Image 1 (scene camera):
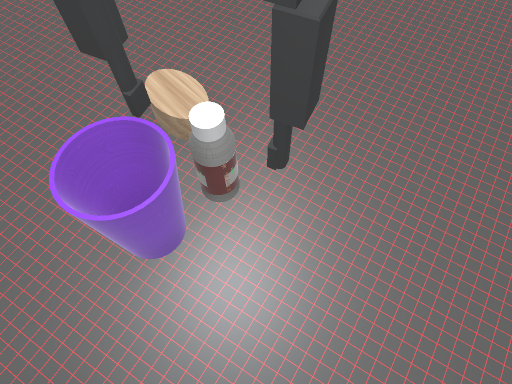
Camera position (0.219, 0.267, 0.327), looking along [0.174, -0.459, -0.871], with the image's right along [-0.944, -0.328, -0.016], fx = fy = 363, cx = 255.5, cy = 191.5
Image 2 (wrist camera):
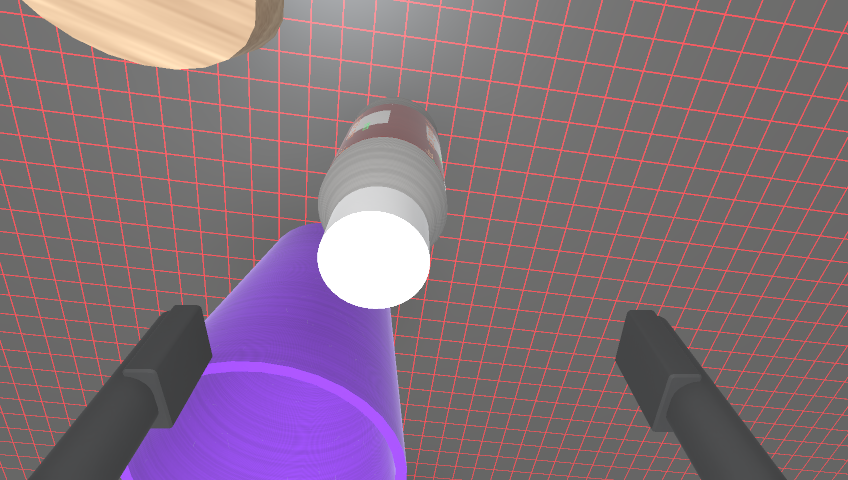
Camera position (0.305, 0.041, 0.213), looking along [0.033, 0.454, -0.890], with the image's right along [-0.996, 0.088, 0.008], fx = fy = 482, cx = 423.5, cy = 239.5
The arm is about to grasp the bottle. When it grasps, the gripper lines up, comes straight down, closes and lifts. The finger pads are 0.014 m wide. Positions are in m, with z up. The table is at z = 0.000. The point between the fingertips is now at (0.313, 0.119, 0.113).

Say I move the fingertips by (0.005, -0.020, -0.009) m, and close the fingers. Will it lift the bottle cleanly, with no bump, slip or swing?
Yes

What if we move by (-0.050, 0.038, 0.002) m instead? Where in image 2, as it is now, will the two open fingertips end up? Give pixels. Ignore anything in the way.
(415, 431) and (785, 433)

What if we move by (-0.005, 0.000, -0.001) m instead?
(229, 328) and (639, 332)
